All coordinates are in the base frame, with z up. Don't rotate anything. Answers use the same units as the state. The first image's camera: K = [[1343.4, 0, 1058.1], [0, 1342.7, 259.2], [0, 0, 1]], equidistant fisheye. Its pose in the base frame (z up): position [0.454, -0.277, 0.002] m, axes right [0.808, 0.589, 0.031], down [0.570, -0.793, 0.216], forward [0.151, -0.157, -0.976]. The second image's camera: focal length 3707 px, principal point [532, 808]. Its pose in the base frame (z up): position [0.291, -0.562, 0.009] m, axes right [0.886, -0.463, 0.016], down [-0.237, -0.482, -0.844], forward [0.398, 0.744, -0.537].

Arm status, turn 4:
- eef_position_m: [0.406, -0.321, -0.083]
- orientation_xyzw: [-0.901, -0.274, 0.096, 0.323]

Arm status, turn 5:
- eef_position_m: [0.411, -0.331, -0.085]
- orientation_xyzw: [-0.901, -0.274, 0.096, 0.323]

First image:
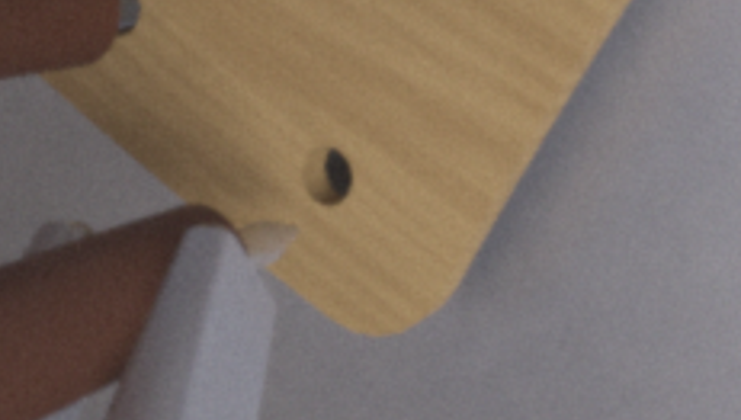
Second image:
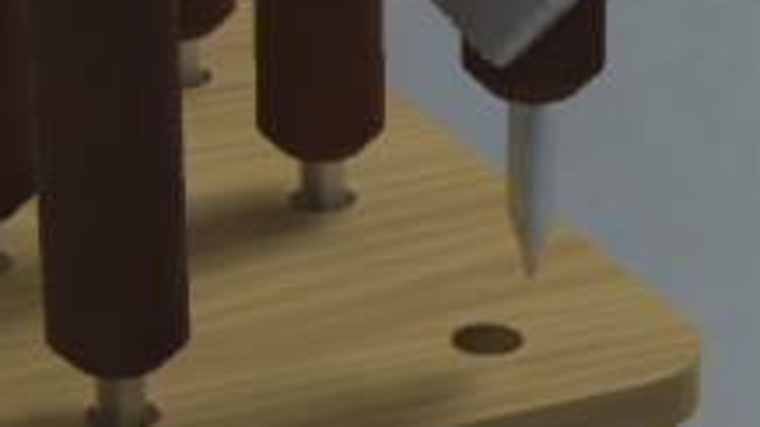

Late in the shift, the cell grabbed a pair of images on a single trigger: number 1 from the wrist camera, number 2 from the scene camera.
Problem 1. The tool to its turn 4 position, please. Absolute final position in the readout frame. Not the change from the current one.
[0.406, -0.321, -0.083]
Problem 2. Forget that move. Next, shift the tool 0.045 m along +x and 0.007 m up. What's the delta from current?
[0.045, 0.000, 0.007]
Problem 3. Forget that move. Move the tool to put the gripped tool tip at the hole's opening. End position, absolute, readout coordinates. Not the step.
[0.409, -0.328, -0.091]
